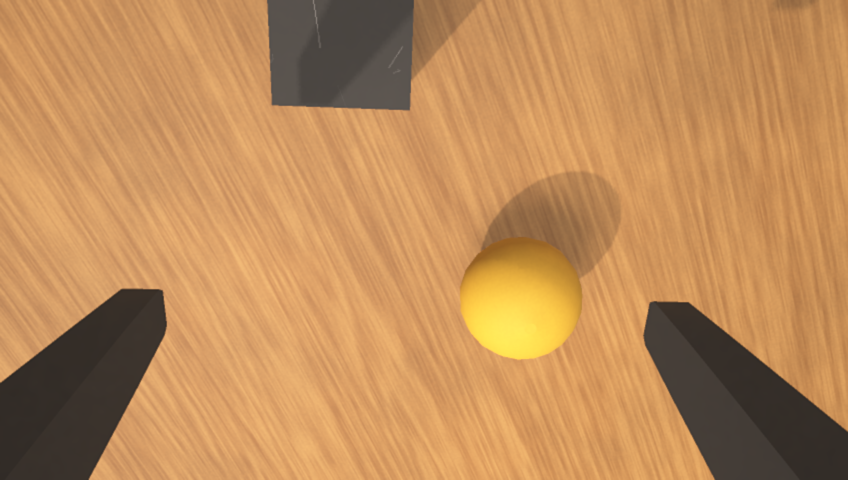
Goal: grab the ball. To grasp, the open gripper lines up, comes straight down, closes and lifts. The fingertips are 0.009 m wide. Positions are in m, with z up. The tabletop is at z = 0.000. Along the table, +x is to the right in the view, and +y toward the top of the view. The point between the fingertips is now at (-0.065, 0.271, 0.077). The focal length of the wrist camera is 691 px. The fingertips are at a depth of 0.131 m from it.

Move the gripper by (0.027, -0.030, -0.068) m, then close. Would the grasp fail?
No
